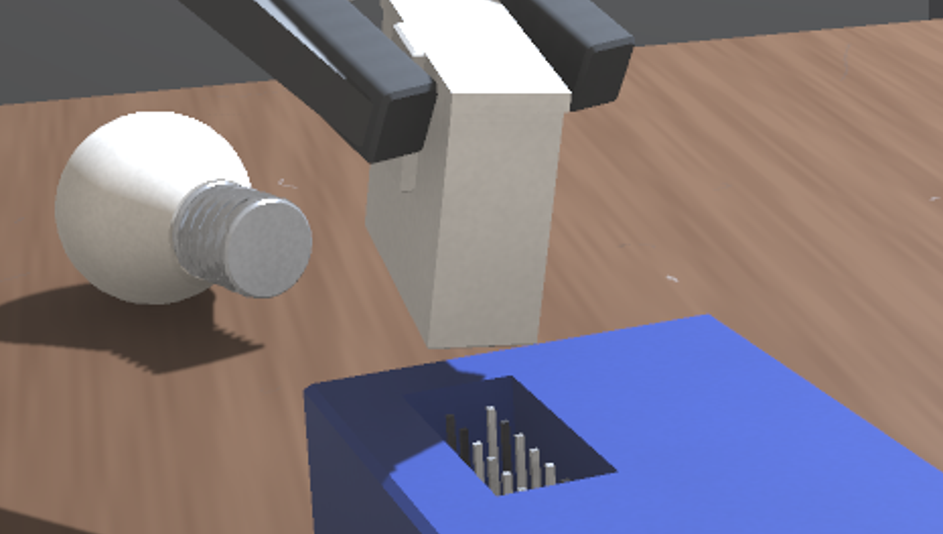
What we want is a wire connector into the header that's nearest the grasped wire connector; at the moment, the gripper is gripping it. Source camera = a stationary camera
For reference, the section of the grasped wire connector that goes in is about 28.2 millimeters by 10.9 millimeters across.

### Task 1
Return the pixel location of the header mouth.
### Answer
(504, 431)

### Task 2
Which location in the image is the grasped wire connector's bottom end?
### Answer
(446, 284)

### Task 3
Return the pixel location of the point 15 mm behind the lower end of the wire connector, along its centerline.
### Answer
(460, 148)

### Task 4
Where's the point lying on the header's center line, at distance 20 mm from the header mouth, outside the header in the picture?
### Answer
(492, 227)

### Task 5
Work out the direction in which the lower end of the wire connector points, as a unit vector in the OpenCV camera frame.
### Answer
[-0.13, 0.93, 0.34]

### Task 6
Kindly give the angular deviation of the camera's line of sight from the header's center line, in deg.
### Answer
69°

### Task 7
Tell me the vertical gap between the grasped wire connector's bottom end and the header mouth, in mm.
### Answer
8.5 mm

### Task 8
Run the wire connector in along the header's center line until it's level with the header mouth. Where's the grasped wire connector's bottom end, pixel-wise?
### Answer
(451, 364)

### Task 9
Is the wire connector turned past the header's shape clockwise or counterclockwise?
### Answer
clockwise

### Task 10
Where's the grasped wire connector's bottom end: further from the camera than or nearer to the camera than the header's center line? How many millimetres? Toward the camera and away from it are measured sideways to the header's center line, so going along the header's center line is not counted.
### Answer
further, 20.2 mm

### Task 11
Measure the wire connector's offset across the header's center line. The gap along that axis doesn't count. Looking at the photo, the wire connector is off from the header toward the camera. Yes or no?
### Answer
No

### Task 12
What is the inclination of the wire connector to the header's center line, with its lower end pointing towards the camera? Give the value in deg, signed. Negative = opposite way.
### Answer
-8

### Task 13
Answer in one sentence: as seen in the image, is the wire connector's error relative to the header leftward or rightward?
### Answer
Its error is leftward.

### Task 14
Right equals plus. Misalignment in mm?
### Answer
-4.8 mm

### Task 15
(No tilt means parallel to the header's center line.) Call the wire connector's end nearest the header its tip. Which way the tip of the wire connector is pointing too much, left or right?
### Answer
It points too much to the left.

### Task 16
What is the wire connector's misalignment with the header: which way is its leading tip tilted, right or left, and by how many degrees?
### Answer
Left, 9 degrees

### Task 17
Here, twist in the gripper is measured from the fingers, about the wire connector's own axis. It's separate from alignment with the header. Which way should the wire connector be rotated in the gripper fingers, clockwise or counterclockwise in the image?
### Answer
Counterclockwise

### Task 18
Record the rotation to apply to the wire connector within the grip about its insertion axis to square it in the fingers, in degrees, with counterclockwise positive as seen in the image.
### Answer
+25°

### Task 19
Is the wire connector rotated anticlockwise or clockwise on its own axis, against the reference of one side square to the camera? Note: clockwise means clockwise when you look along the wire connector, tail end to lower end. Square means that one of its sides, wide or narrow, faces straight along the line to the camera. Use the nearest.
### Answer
anticlockwise
